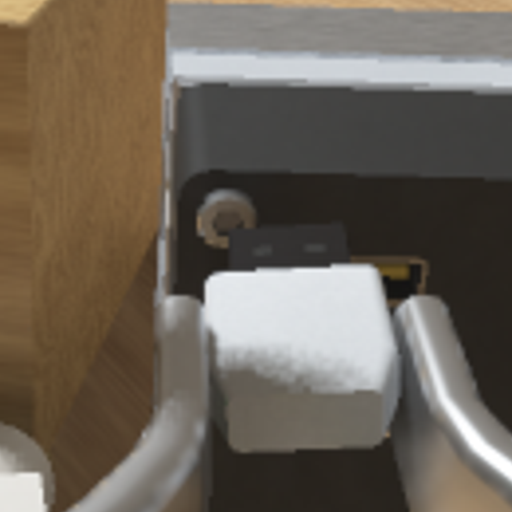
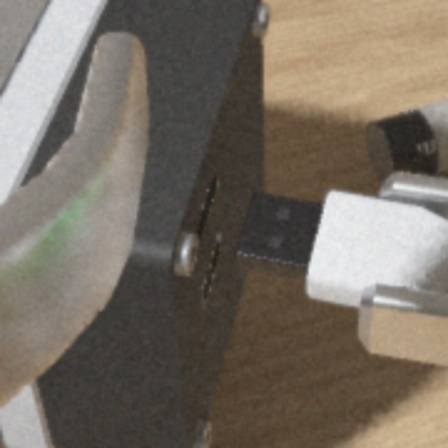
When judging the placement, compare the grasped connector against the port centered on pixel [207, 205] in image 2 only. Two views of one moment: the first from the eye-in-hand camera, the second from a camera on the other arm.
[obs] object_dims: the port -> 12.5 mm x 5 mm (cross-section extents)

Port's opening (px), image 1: (365, 280)
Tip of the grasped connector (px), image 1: (287, 244)
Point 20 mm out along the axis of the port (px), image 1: (392, 374)
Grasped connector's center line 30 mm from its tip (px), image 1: (303, 402)
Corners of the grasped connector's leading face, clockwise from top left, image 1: (228, 228), (344, 221), (344, 259), (231, 266)
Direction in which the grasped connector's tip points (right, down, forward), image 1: [0.04, -0.50, 0.87]
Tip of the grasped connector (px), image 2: (244, 228)
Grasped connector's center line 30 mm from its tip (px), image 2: (432, 264)
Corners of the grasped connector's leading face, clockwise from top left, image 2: (253, 190), (254, 205), (236, 268), (234, 253)
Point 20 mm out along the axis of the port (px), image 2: (321, 224)
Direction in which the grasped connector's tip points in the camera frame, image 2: [-0.97, -0.16, 0.18]
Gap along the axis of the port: 0.92 cm
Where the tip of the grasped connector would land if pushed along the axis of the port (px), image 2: (189, 219)
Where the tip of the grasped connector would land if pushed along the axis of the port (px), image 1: (280, 206)
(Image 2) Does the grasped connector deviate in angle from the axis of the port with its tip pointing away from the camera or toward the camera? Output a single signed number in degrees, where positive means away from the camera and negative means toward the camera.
1
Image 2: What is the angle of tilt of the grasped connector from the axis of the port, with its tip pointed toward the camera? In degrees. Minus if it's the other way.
-1
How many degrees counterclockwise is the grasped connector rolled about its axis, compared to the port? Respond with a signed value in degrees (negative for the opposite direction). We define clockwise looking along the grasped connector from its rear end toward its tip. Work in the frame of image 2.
6
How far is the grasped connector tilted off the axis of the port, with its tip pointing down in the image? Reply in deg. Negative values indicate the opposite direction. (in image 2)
-2
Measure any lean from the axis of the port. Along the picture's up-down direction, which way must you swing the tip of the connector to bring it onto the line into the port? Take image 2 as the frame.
Downward
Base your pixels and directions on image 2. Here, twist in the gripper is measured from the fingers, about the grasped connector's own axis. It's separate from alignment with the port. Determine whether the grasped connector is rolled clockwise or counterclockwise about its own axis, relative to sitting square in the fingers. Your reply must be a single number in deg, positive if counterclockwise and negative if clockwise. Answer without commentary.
5
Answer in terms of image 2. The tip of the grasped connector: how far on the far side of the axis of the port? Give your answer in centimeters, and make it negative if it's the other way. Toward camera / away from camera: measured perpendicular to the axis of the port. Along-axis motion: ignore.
-1.37
